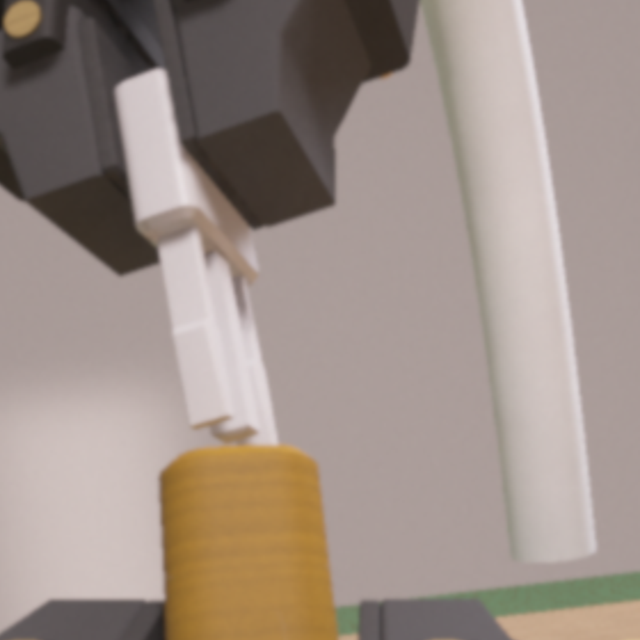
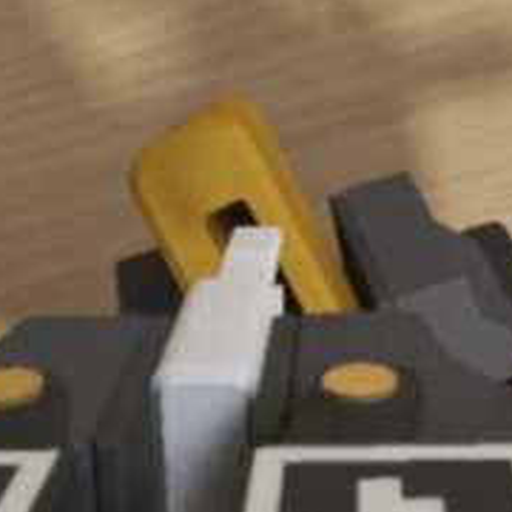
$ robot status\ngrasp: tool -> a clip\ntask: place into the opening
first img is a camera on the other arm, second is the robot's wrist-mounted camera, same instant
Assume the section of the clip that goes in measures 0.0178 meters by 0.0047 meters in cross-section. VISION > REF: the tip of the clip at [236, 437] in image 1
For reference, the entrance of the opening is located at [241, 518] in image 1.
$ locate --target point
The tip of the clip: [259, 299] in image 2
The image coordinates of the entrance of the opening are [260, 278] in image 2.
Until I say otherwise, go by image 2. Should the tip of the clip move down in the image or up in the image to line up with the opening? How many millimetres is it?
Up, 0.2 mm
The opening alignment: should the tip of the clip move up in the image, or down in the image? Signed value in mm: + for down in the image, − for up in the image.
-0.2
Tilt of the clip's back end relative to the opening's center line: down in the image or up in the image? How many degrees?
Down, 7°
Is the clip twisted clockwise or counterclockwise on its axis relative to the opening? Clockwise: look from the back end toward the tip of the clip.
Clockwise
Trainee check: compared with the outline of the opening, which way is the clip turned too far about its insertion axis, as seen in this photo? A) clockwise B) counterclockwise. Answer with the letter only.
A
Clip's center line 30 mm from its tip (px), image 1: [194, 210]
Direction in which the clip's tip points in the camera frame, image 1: [0.21, 0.94, -0.25]
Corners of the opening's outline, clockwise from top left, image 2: [200, 217], [244, 195], [319, 338], [276, 360]
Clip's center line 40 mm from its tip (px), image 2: [213, 493]
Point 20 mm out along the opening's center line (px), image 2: [253, 322]
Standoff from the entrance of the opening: 9.8 mm
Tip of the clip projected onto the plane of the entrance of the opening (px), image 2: [262, 280]
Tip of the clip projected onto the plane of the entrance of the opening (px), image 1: [243, 517]
